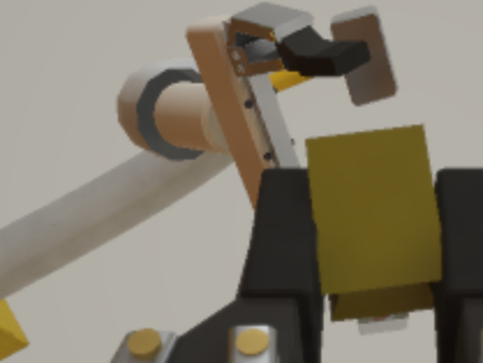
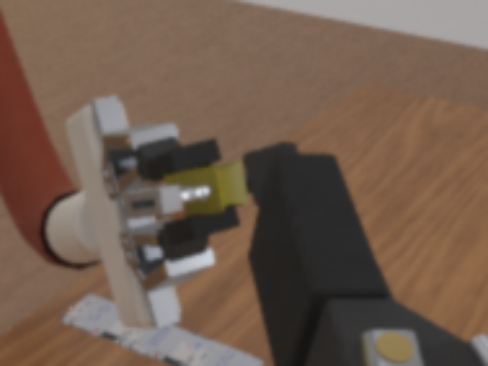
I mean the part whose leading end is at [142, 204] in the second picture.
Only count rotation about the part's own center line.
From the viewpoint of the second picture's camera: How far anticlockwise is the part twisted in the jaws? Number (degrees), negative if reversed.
-7
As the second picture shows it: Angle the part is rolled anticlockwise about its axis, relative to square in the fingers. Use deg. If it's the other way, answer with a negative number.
-7
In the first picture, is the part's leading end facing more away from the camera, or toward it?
Away
